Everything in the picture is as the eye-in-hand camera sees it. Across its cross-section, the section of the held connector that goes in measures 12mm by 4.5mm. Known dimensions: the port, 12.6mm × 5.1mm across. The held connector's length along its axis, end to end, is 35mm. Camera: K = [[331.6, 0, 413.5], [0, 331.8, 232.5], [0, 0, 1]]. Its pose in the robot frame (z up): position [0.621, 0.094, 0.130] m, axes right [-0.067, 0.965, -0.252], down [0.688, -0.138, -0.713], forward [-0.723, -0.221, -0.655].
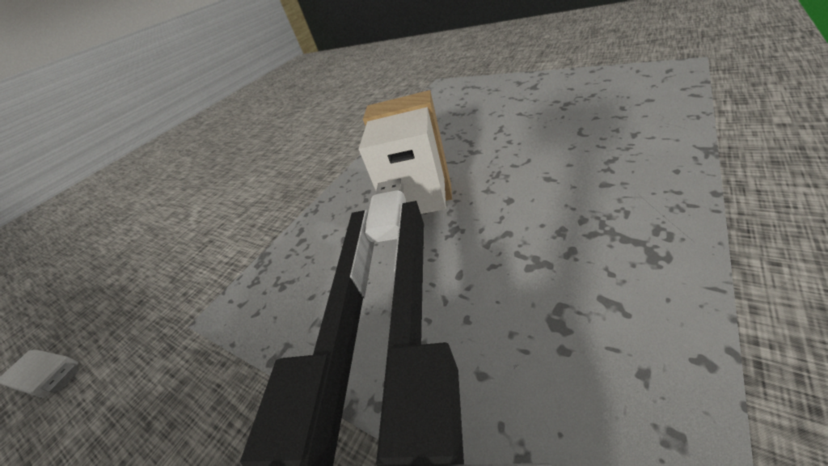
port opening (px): (401, 156)
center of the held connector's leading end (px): (391, 184)
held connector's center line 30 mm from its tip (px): (384, 225)
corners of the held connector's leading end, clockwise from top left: (377, 182), (401, 177), (404, 185), (380, 190)
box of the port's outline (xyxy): [387, 149, 415, 164]
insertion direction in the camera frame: [0.04, -0.68, 0.73]

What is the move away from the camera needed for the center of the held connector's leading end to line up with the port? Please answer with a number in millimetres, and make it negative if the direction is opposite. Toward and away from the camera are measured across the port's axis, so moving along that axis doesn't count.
-10

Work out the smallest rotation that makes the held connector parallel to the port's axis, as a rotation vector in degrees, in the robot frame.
[0, 0, 0]

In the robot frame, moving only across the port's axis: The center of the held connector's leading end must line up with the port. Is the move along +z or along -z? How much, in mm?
+z, 8 mm

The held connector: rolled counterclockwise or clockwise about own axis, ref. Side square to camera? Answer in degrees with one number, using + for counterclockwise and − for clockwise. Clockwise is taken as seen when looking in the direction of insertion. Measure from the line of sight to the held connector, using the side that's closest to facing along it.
24

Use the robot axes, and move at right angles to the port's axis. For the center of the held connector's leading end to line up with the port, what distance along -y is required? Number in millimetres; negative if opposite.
-7

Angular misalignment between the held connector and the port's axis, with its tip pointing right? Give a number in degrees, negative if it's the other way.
0

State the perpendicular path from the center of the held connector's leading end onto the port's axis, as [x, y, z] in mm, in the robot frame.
[-0.2, 6.9, 8.4]

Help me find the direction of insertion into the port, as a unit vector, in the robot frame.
[-1.00, -0.03, 0.00]
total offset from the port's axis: 11 mm
